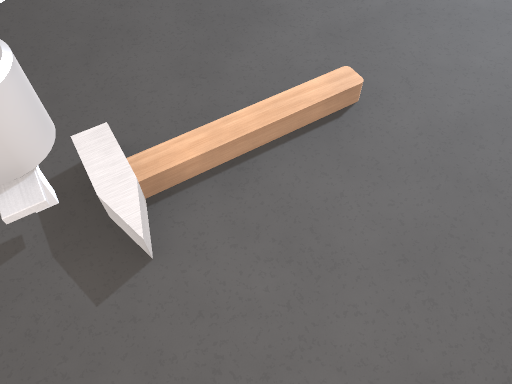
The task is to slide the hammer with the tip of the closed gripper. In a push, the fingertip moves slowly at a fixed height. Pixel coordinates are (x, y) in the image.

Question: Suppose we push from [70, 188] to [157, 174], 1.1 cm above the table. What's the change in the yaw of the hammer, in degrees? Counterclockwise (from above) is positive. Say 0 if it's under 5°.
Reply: 0
